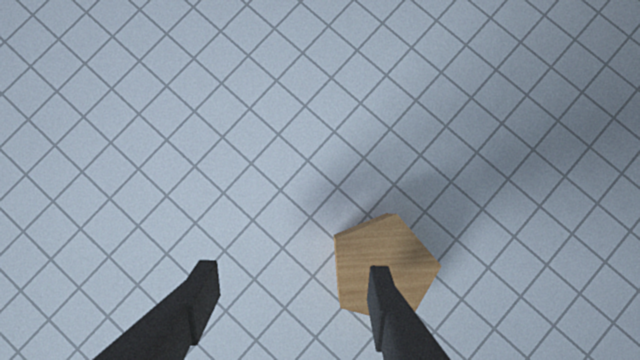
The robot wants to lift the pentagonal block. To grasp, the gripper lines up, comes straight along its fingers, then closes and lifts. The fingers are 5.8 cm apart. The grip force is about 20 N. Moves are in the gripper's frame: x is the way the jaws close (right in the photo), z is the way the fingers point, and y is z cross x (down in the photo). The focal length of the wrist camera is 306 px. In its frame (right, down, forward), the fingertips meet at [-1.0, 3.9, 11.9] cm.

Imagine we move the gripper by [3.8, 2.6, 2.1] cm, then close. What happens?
It's held firmly, and lifts cleanly.

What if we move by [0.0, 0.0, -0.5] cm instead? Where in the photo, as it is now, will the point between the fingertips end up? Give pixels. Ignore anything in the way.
[292, 289]

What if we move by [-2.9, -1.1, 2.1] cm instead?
[234, 227]

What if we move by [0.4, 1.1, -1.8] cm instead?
[301, 341]
